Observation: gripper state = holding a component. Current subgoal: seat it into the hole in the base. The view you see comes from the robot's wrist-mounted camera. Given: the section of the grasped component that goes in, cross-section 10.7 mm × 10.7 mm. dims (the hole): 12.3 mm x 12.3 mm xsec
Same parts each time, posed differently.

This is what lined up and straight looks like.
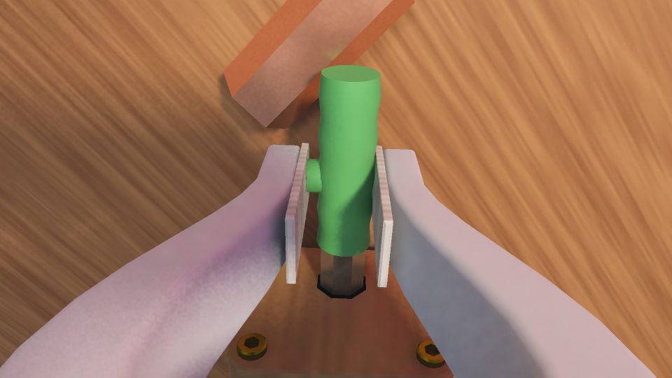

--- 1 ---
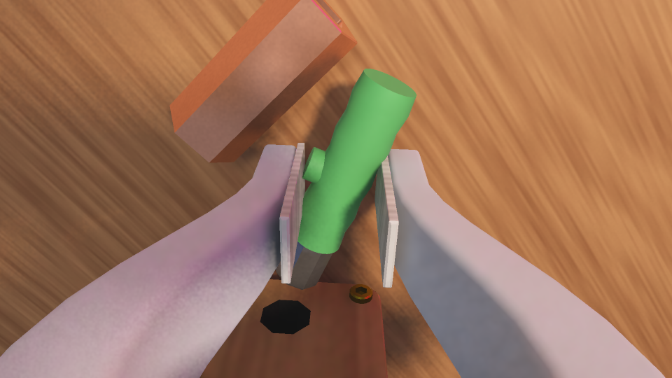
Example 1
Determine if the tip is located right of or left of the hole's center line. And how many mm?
2 mm right

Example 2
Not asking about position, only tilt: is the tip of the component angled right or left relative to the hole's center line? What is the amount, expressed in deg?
20° left

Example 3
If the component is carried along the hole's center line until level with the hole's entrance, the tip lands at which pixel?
[295, 306]

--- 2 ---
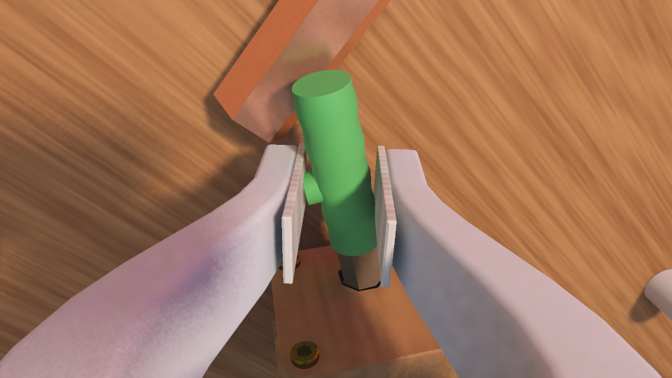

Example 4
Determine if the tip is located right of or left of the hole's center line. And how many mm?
0 mm

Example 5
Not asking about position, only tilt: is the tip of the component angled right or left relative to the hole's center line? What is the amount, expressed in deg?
7° right

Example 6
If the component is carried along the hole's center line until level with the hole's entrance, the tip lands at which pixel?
[364, 279]

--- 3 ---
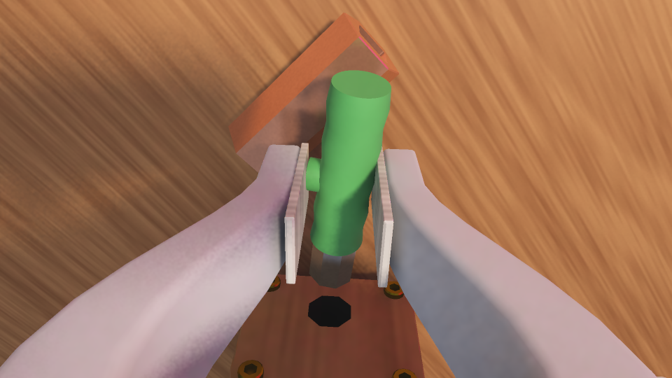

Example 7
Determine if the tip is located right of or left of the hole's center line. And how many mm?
0 mm

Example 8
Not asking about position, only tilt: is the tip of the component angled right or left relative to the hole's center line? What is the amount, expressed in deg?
4° left

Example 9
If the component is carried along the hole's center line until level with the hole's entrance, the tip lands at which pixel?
[327, 322]

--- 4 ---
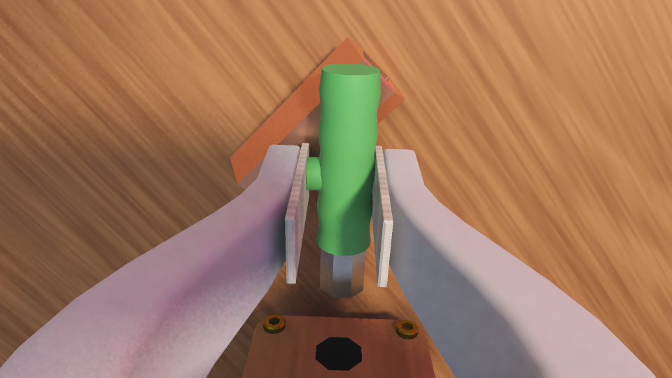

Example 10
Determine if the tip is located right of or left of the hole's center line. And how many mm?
0 mm

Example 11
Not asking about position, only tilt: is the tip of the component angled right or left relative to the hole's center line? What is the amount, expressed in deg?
0°

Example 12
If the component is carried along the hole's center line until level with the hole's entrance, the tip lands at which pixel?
[338, 352]

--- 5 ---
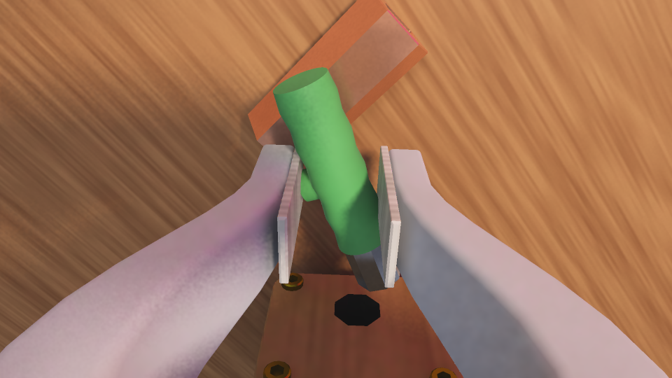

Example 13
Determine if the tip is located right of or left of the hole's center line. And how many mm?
5 mm right

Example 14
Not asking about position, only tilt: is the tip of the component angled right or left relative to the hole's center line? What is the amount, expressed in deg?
22° right

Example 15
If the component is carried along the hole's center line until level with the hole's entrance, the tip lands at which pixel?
[376, 317]

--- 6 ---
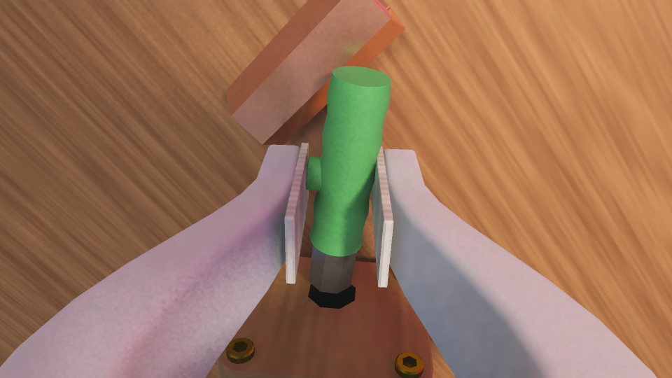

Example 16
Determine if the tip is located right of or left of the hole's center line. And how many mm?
1 mm left

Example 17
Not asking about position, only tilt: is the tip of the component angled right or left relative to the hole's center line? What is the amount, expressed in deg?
6° left

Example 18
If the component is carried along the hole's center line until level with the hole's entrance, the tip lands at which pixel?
[329, 298]

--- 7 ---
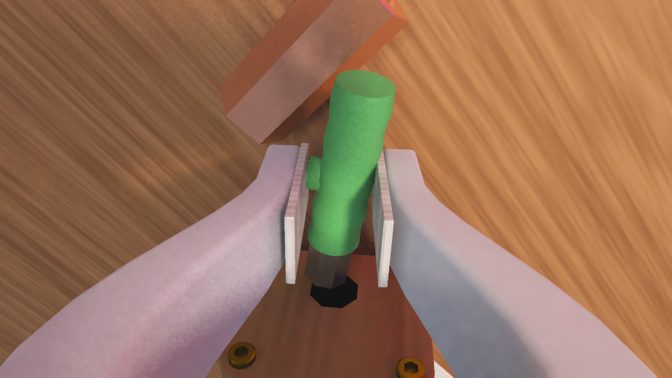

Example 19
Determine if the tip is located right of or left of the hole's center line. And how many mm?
2 mm left

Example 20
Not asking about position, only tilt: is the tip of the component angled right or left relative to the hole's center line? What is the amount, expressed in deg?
8° left

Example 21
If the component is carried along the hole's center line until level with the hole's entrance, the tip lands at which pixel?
[325, 286]
